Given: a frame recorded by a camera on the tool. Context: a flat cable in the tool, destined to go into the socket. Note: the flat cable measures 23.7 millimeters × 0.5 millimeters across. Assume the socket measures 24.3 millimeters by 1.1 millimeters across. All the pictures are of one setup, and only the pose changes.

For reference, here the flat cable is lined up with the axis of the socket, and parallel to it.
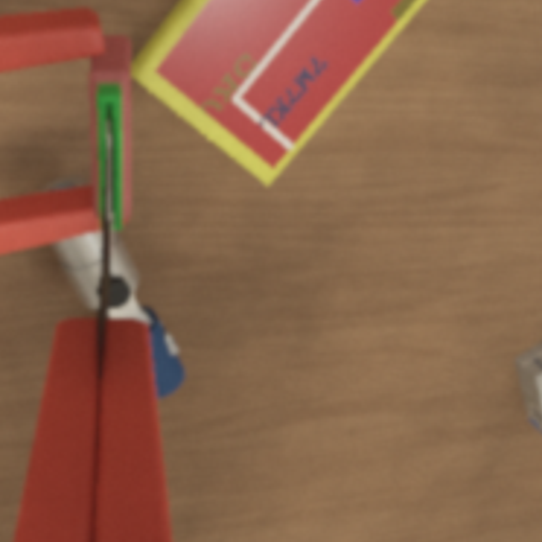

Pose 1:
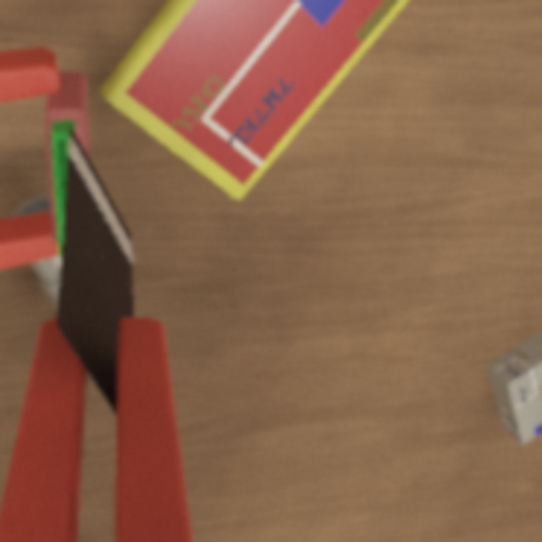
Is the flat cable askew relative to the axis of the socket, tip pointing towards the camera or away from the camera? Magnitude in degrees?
away, 3 degrees
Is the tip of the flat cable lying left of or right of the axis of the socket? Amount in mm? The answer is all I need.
right, 6.3 mm
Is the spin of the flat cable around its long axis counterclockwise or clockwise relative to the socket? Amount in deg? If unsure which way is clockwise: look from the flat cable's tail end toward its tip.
counterclockwise, 25 degrees
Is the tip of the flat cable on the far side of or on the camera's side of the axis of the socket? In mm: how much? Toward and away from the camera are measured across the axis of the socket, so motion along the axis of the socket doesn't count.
camera's side, 7.7 mm
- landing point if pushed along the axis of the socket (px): (102, 166)

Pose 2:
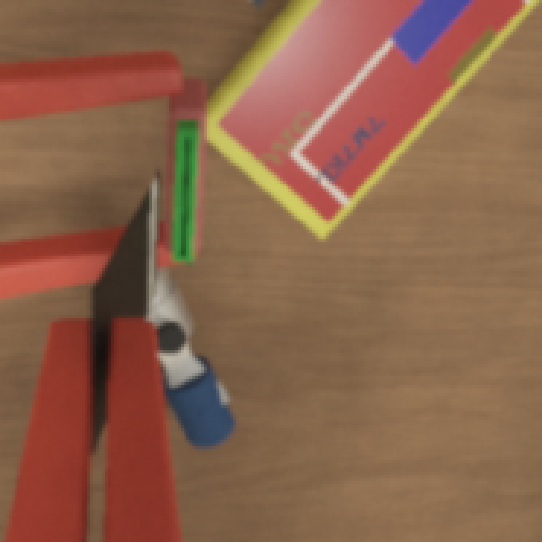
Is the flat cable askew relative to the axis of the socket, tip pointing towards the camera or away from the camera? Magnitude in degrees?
away, 11 degrees
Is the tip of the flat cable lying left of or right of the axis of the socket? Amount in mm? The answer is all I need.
left, 4.9 mm
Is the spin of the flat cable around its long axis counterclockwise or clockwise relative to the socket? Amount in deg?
0 degrees
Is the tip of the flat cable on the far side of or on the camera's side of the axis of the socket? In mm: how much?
far side, 4.4 mm
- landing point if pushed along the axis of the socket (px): (157, 220)

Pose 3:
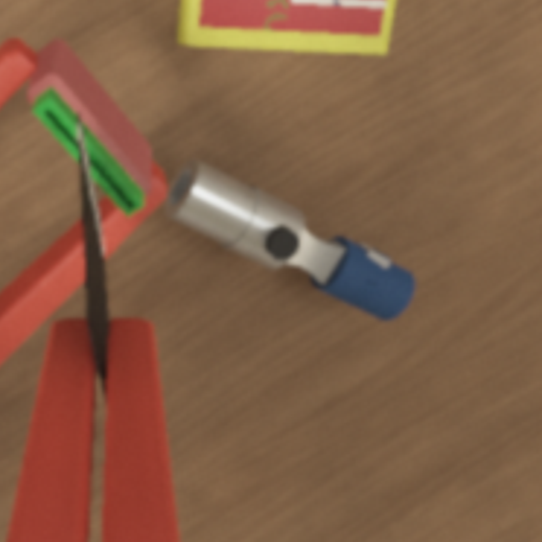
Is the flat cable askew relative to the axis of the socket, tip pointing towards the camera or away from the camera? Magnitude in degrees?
away, 1 degree
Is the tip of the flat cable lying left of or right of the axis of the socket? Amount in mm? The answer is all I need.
right, 0.1 mm
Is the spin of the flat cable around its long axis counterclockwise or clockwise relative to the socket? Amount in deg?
clockwise, 29 degrees
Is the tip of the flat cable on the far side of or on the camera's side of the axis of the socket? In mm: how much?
far side, 0.2 mm
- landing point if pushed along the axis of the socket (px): (91, 162)

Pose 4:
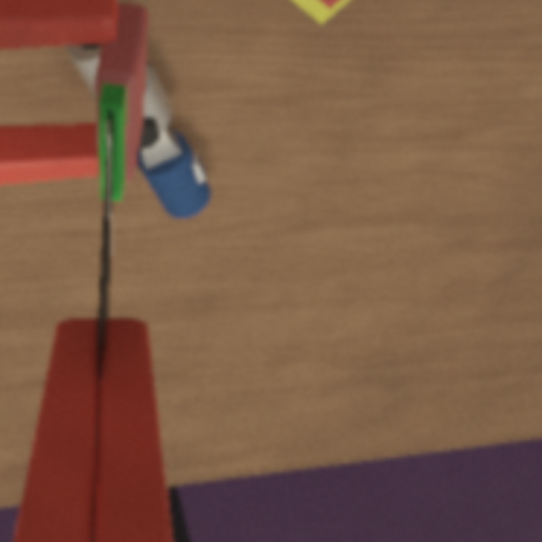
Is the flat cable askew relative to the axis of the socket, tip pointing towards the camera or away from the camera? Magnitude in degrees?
away, 24 degrees
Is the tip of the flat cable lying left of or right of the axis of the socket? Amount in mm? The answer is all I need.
right, 0.4 mm
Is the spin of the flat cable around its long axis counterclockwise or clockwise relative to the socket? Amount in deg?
counterclockwise, 3 degrees
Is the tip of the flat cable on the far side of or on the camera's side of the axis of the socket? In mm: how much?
camera's side, 2.3 mm
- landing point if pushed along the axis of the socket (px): (113, 150)

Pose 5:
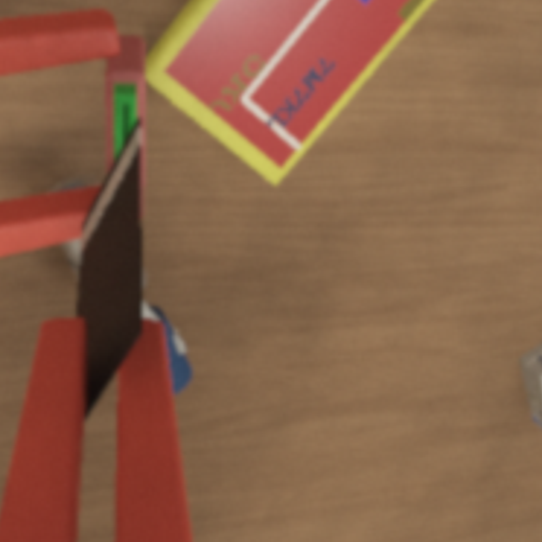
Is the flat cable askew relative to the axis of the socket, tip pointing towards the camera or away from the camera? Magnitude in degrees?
0 degrees
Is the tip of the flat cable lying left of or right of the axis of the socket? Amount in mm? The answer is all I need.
left, 2.7 mm
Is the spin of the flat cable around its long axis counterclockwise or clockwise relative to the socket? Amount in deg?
clockwise, 26 degrees
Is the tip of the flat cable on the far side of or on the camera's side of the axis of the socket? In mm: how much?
camera's side, 0.7 mm
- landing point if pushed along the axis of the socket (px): (110, 163)
